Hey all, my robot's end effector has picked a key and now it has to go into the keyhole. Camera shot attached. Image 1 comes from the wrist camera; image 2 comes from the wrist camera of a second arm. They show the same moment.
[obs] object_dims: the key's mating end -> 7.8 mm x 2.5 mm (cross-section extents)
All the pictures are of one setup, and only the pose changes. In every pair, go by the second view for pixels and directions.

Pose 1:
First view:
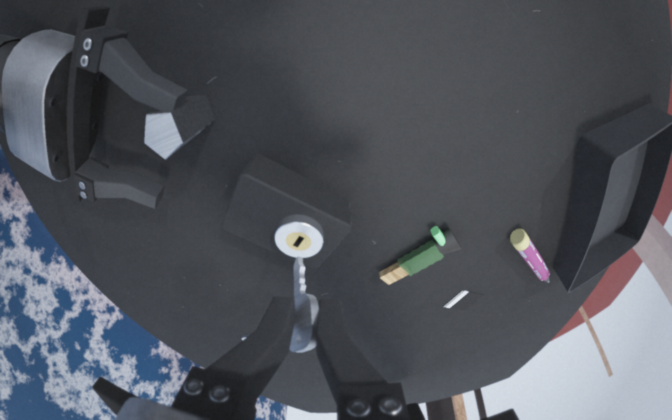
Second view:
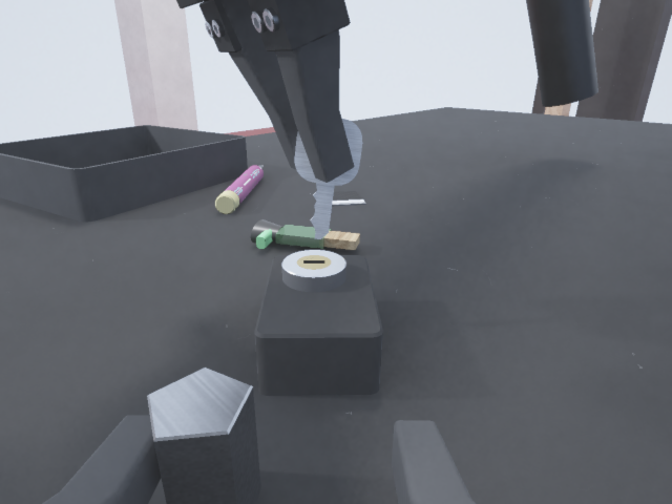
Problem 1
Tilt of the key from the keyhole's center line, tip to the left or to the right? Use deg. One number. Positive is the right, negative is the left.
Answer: -7
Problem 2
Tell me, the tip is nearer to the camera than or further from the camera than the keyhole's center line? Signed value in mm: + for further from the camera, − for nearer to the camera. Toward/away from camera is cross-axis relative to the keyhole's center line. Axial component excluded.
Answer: +2
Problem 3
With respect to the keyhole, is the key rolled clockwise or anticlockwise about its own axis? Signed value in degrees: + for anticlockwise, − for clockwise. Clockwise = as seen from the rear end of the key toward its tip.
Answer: -1
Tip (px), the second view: (317, 238)
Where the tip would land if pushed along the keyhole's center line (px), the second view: (317, 259)
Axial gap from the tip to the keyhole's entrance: 9 mm

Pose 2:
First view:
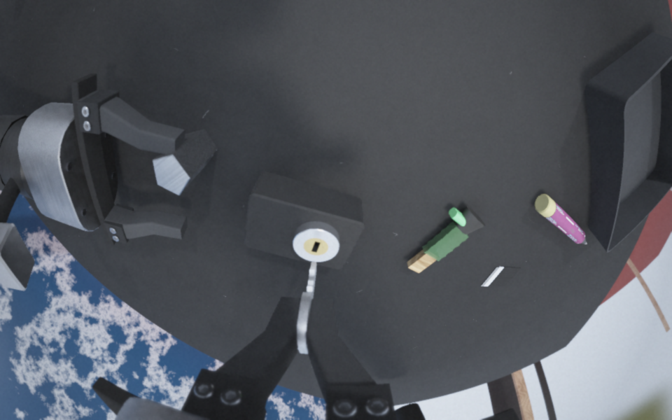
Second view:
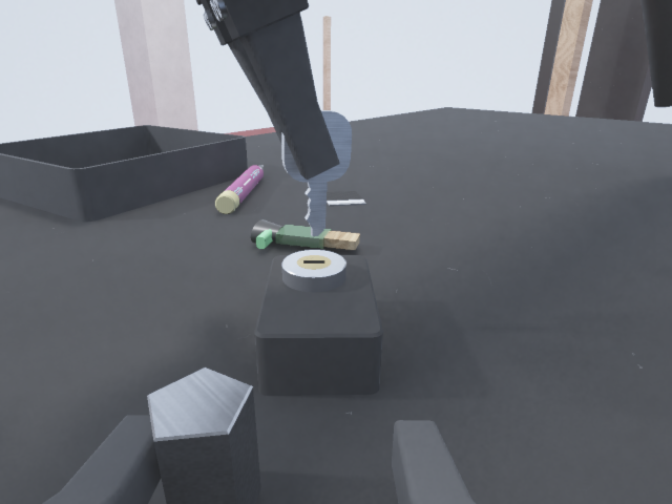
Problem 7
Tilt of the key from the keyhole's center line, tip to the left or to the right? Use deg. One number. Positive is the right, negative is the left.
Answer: -2
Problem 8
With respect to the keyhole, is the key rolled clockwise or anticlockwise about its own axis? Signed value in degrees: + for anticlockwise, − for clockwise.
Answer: +17
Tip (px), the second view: (314, 235)
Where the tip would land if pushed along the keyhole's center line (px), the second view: (314, 262)
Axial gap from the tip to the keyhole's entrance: 11 mm
